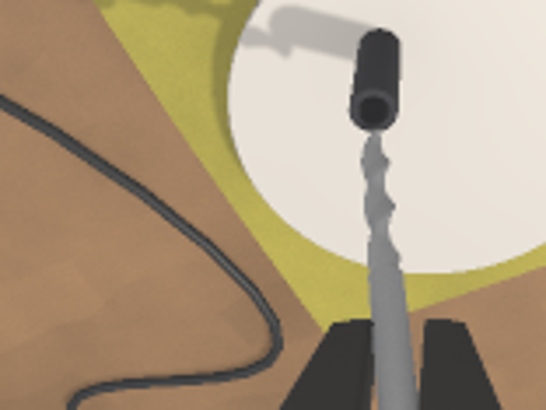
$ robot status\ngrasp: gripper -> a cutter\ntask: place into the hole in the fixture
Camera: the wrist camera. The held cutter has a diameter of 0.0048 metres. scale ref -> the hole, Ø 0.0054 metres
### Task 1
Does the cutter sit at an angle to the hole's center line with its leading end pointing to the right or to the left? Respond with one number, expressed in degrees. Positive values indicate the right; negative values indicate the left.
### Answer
-5

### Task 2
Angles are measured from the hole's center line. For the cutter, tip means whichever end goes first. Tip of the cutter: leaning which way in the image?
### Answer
Left

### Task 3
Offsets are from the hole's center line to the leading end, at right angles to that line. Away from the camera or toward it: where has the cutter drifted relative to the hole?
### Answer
Away from it

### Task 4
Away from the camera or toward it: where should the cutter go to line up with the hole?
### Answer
Toward it
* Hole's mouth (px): (373, 111)
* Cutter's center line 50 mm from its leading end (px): (393, 358)
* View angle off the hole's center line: 30 deg
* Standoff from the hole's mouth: 2 mm
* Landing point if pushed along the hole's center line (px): (374, 136)
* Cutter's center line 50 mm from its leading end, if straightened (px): (358, 360)
